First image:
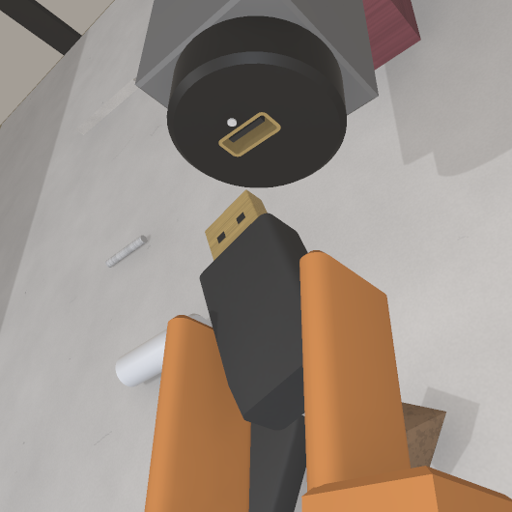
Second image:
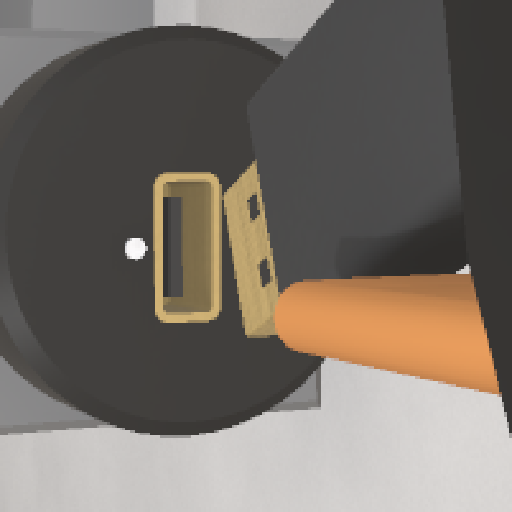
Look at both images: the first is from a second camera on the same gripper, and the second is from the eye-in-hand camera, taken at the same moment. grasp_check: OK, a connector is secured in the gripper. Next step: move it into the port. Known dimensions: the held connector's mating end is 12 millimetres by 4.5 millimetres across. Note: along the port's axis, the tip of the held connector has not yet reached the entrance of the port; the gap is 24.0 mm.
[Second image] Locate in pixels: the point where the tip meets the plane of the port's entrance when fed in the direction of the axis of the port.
(157,254)
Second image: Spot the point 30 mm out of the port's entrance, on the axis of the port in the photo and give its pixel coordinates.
(325,257)
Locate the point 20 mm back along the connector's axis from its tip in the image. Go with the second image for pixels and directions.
(365,165)
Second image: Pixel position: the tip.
(258,264)
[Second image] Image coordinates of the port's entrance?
(187,246)
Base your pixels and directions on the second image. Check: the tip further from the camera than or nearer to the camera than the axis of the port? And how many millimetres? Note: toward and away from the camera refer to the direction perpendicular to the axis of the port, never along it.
3 mm nearer
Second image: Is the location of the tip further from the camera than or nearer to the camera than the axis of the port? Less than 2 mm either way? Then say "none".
Nearer
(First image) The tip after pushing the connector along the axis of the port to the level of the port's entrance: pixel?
(237,129)
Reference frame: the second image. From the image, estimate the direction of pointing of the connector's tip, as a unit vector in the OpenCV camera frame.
[-0.41, 0.42, 0.81]
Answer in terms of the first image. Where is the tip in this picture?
(232,215)
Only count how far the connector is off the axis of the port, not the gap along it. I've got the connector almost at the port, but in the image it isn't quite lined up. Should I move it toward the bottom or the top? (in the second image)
top
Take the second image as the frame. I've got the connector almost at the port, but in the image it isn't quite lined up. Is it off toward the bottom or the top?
bottom
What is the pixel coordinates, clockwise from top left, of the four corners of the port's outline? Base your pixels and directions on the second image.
(162,181), (211,180), (212,311), (163,314)
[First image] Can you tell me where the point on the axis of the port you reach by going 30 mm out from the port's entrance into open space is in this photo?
(245,246)
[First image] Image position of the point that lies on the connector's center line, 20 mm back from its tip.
(259,285)
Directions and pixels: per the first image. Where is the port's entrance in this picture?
(249,135)
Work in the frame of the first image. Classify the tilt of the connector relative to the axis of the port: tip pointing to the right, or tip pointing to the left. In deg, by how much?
15° left
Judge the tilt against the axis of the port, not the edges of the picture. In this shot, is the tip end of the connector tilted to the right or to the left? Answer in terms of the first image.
It's tilted to the left.
